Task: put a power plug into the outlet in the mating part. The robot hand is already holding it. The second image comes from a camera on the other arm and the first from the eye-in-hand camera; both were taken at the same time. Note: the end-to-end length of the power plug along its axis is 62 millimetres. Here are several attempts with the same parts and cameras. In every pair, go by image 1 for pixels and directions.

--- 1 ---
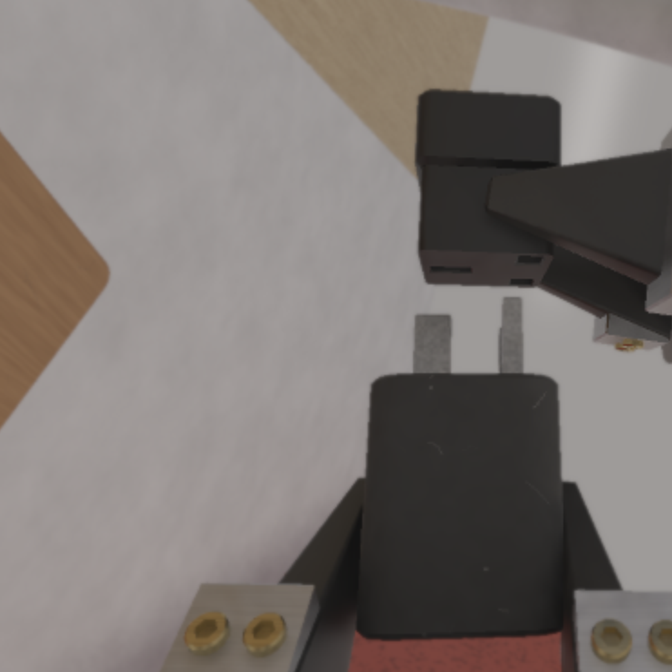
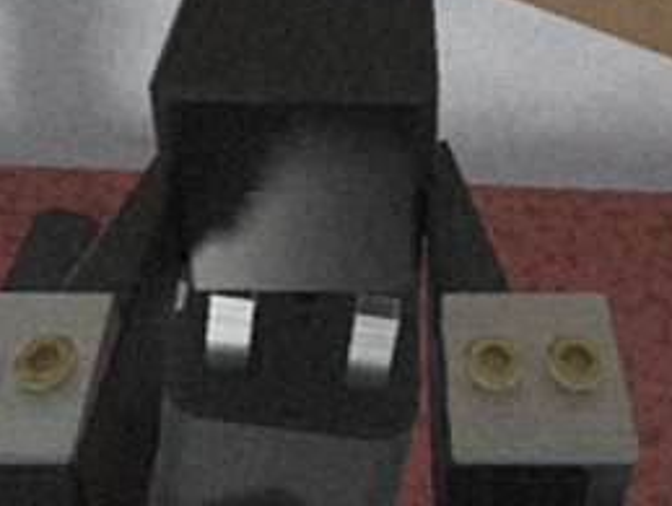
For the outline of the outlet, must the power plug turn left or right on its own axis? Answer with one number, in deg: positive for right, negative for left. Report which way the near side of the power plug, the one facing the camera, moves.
+1.2
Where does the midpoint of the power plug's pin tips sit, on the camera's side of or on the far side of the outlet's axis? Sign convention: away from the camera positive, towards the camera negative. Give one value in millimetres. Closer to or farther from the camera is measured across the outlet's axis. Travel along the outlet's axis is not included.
-0.2
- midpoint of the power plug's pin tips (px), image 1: x=467, y=316
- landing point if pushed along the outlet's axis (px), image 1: x=468, y=270

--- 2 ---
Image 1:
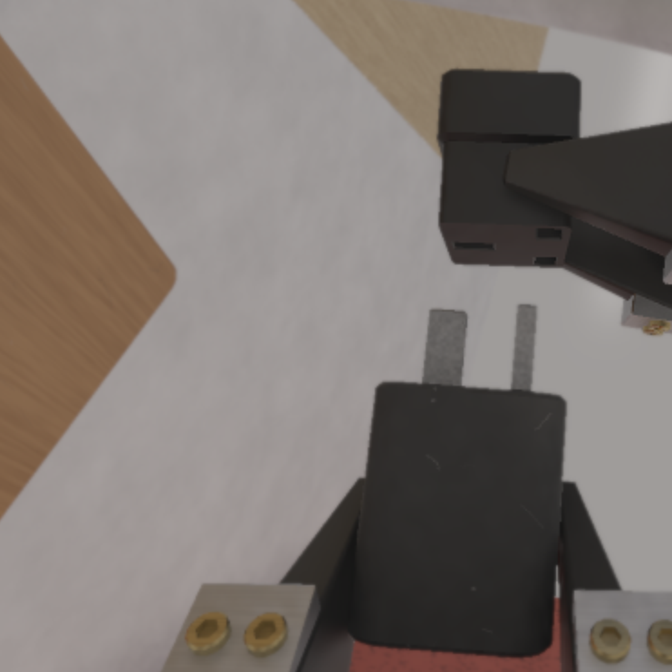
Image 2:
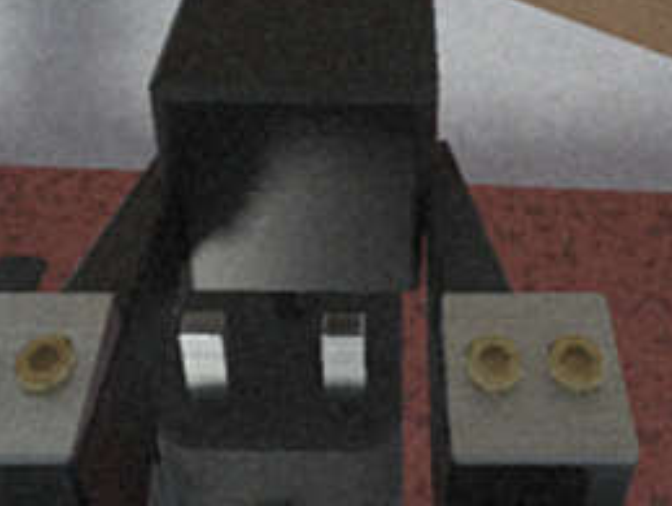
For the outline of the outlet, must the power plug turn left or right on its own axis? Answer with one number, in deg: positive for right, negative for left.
0.0
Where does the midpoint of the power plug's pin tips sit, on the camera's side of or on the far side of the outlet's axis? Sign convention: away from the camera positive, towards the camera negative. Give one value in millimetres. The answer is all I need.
-5.8
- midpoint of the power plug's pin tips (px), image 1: x=483, y=313
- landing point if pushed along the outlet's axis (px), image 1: x=487, y=239
